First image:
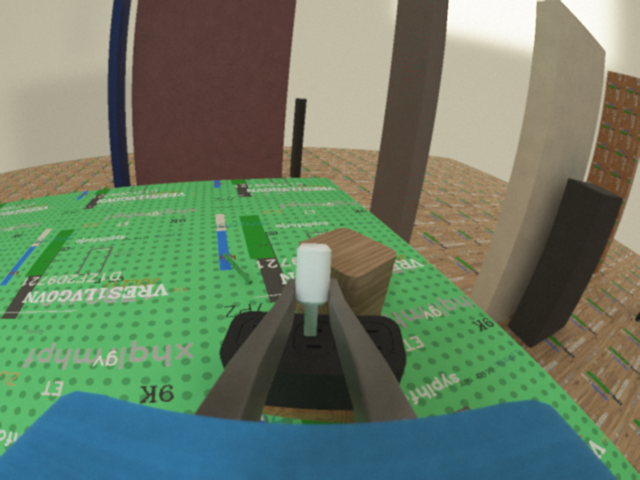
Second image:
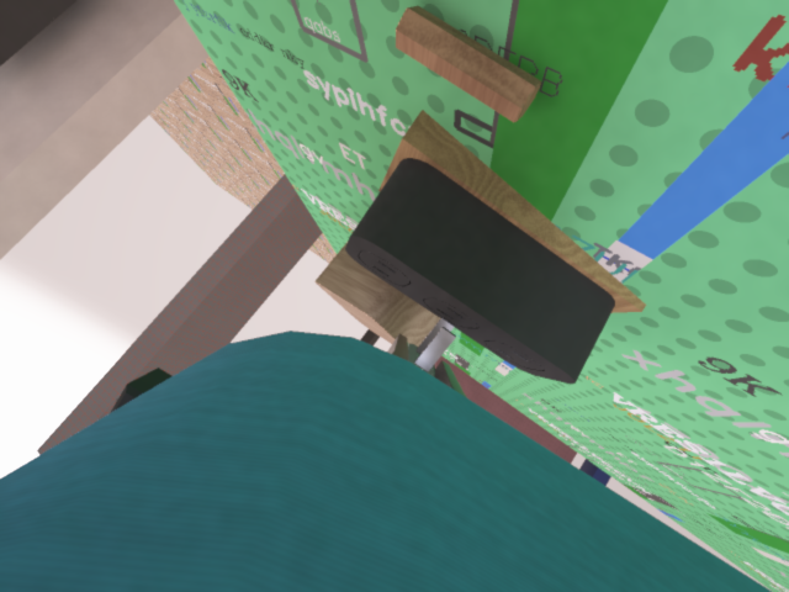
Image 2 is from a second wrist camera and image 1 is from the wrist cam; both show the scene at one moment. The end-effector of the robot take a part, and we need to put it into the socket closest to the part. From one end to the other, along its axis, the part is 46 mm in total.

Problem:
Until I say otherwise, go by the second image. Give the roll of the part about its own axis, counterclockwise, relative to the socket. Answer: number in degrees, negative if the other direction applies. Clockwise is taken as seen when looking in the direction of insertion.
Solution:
+3
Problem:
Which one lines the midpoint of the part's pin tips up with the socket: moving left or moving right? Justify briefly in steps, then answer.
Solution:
Tip at (449, 326), socket at (449, 313)
Gap along the axis ≈ 4.4 mm
Pushed straight in, it lands at (454, 316)
Its miss has a component of 6.0 px right
Scale that way ≈ 2.57 px/mm
Offset = 6.0 / 2.57 = 2.3 mm
So: left
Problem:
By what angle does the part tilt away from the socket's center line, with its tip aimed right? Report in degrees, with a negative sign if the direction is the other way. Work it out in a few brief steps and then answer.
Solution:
Tip at (449, 326)
20 mm back along its center line: (418, 363)
If it were straight, that would be at (423, 370)
The difference has a component of 7.0 px left
At about 2.57 px/mm, that's 7.0 / 2.57 = 2.7 mm
Its rear end leans asin(2.7 / 20) = 8° that way, so its tip points right
So: +8
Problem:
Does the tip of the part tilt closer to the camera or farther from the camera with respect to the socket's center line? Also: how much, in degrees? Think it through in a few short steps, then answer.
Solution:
If it were straight, the part would be seen about 80° from end-on
It's seen about 103° from end-on
Its rear end leans 103 - 80 = 23° farther from the camera, so its tip points closer to the camera
So: closer, 23°
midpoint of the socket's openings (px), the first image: (314, 337)
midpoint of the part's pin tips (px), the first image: (310, 331)
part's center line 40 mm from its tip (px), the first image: (313, 257)
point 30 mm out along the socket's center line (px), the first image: (314, 293)
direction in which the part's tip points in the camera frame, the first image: [-0.05, 1.00, 0.06]
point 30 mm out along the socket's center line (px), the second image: (410, 380)
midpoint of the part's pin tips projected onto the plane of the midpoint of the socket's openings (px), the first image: (310, 337)
